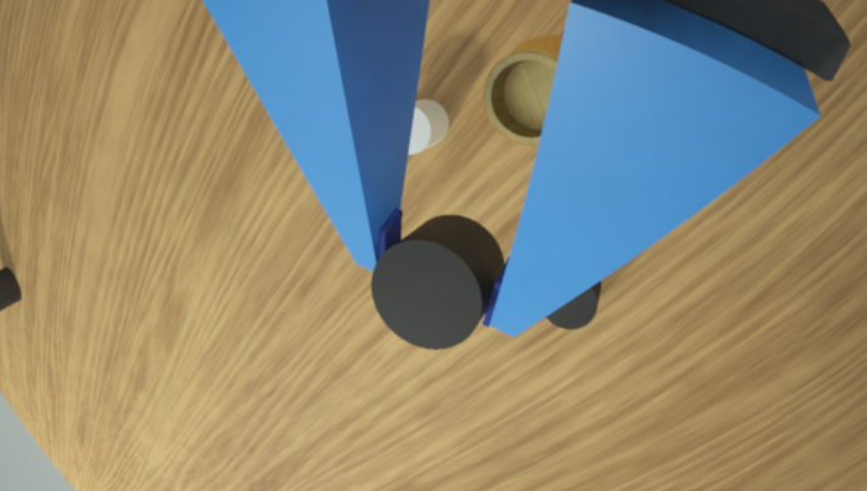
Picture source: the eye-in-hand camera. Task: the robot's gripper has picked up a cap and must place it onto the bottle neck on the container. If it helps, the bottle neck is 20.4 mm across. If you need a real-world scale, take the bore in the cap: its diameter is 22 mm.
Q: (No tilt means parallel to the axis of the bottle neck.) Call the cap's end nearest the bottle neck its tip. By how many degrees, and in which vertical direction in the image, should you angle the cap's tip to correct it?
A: 3° up
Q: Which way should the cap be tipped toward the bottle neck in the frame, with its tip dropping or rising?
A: rising
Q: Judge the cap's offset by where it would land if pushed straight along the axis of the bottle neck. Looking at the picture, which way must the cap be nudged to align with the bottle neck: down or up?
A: Up
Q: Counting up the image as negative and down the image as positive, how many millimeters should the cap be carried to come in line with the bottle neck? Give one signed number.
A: -41.2 mm
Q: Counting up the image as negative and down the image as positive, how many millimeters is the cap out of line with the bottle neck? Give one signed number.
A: +41.2 mm
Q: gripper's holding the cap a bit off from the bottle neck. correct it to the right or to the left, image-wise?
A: to the right
